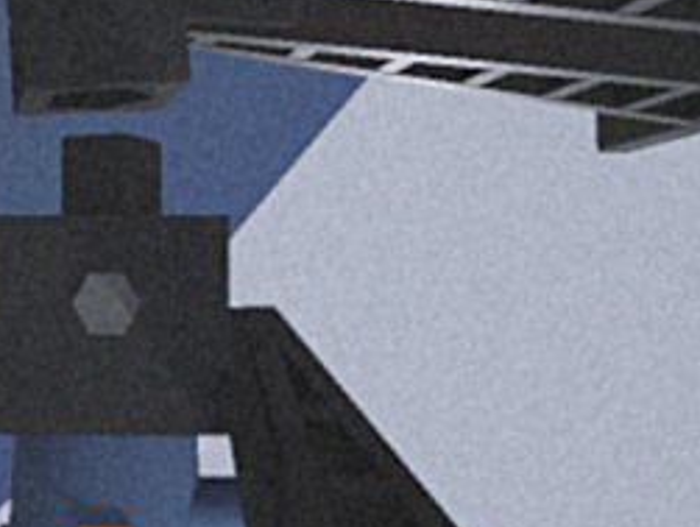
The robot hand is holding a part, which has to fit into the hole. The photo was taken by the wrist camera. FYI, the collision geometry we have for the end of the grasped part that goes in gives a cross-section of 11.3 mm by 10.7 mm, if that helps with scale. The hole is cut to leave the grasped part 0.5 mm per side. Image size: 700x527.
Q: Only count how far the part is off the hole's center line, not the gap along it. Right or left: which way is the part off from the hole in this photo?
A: It's off to the right.
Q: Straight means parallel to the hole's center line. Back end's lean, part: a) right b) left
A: b
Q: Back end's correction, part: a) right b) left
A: a
